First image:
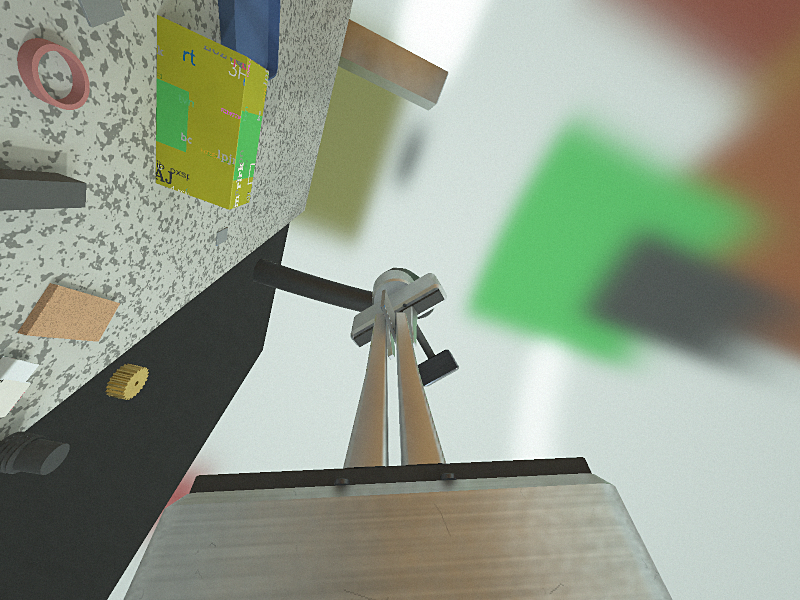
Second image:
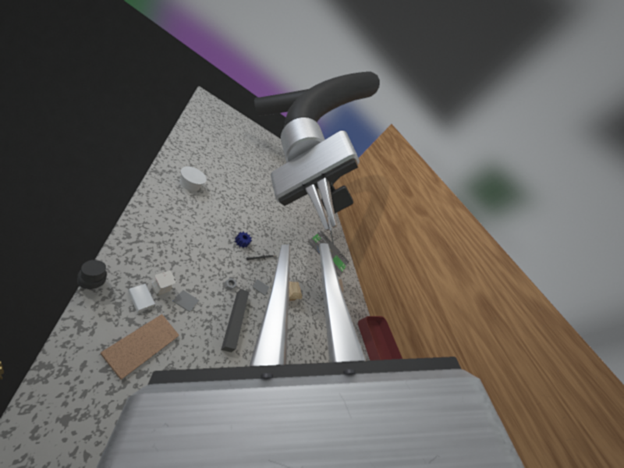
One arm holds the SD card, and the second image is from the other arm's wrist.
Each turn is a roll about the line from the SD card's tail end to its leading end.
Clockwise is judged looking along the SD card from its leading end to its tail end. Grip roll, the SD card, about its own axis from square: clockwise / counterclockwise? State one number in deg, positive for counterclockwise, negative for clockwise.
-19
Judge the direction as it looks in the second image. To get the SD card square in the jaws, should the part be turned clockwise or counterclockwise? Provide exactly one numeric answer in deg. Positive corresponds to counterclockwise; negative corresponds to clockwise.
19
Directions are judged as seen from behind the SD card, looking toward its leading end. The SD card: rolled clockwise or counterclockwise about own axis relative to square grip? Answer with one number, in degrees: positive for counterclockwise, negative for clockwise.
19
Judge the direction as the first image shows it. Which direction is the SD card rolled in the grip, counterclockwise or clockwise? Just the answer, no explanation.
Counterclockwise
